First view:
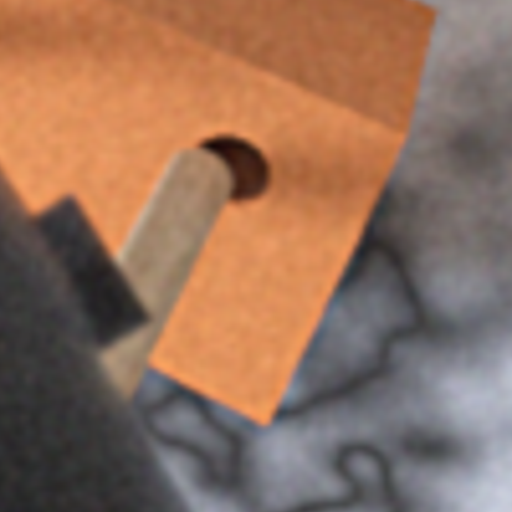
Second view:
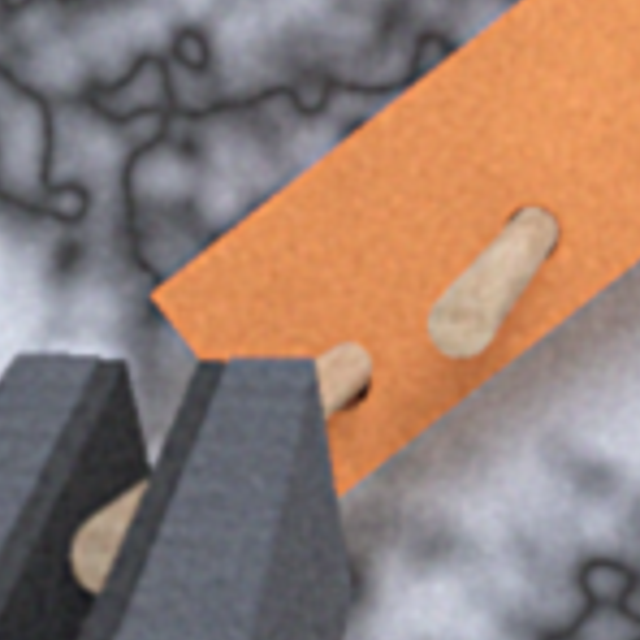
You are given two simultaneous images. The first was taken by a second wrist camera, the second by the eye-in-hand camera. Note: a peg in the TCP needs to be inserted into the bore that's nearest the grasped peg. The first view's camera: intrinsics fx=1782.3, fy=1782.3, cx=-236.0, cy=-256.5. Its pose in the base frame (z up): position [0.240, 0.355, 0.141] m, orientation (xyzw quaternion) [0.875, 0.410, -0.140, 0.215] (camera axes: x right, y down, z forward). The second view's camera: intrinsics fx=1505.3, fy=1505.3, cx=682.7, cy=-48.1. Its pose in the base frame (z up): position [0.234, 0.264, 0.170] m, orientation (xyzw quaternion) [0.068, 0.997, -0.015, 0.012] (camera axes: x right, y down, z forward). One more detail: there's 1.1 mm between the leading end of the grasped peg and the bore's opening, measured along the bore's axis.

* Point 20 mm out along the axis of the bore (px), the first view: x=169, y=319
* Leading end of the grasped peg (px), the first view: x=199, y=177
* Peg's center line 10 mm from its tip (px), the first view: x=161, y=249
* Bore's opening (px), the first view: x=231, y=170
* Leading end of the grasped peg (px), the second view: x=347, y=367
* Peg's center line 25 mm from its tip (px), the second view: x=271, y=427

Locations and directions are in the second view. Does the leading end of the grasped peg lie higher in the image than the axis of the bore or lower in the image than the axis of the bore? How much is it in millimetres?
1.9 mm higher
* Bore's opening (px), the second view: x=342, y=384
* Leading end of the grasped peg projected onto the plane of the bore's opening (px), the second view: x=350, y=364

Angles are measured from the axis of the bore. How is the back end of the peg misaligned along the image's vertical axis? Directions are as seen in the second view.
Tilted up

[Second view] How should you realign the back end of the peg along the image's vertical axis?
Tilt it down
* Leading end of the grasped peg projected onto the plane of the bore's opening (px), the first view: x=202, y=170

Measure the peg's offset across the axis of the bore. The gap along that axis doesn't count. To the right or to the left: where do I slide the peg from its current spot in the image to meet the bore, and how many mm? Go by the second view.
To the left, 0.8 mm
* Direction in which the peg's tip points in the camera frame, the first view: [0.46, -0.28, 0.84]
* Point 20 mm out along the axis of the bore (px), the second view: x=283, y=445

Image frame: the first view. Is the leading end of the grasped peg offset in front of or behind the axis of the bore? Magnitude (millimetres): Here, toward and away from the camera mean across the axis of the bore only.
1.1 mm behind
